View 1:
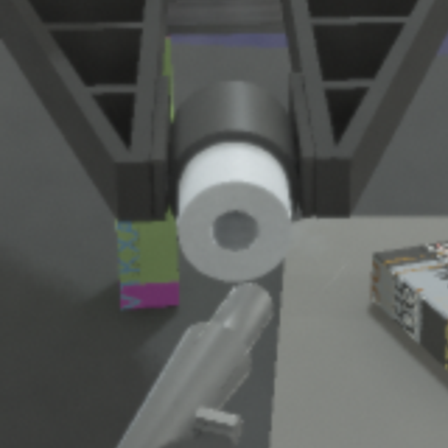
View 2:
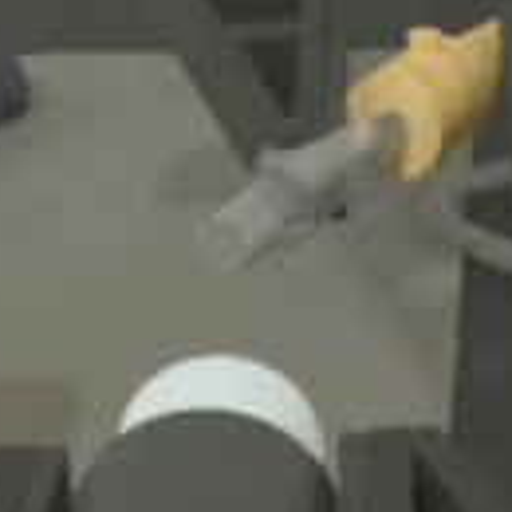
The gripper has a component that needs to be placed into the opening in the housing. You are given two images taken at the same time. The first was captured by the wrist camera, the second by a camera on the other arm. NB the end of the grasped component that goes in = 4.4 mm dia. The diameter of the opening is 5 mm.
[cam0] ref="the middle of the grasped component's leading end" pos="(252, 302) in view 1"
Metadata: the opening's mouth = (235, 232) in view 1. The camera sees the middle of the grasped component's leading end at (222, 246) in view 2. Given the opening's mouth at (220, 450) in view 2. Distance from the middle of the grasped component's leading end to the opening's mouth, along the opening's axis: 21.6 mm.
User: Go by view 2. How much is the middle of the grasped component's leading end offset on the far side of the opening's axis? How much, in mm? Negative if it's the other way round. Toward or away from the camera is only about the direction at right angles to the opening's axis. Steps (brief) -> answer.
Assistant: View 2: tip at (222, 246), opening at (220, 450)
View 1: tip at (252, 302), opening at (235, 232)
Let g be the gap along the axis, d the offset away from view 2's camera, and s the offset to the right in view 2
s ≈ -2.2 mm
In view 2 it looks 13.9 mm out along the axis: 0.47 g - 0.88 d - 0.02 s = 13.9
In view 1 it looks 6.6 mm out along the axis: 0.49 g + 0.86 d + 0.18 s = 6.6
Solving: g = 21.6 mm, d = -4.2 mm
Answer: -4.2
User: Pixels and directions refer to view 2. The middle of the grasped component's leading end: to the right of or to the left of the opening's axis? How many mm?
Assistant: Left, 2.2 mm
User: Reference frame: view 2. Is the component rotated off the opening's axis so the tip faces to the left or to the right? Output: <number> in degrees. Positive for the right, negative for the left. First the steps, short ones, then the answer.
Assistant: Tip at (222, 246)
50 mm back along its center line: (474, 68)
If it were straight, that would be at (261, 48)
The difference has a component of 210.3 px to the right
At about 10.54 px/mm, that's 210.3 / 10.54 = 20.0 mm
Its tail end leans asin(20.0 / 50) = 24° that way, so its tip points to the left
Answer: -24
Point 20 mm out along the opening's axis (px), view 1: (240, 334)
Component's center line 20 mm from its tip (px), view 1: (161, 432)
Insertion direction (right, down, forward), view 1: [-0.01, -0.39, 0.92]
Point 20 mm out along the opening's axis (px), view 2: (242, 314)
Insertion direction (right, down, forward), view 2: [0.01, 0.24, -0.97]
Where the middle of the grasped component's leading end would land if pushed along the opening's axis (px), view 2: (195, 383)
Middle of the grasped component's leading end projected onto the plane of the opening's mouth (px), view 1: (245, 194)
